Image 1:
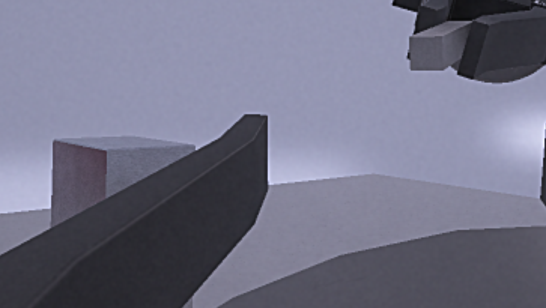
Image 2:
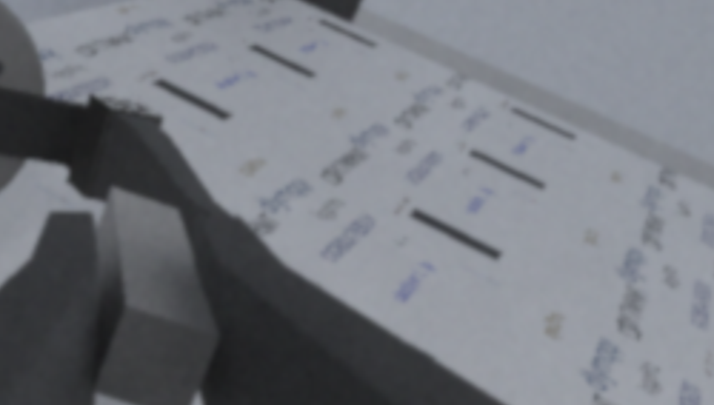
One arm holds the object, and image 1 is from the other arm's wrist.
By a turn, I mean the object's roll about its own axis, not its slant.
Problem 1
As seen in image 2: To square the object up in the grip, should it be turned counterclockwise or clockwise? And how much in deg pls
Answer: Counterclockwise, 18 deg

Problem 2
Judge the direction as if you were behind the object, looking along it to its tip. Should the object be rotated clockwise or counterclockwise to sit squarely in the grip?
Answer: Counterclockwise

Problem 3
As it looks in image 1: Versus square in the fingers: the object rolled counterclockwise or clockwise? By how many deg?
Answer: Counterclockwise, 18 deg

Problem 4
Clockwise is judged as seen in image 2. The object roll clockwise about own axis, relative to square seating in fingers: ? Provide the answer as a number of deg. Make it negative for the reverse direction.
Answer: +18

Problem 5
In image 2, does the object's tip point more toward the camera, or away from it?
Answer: Away
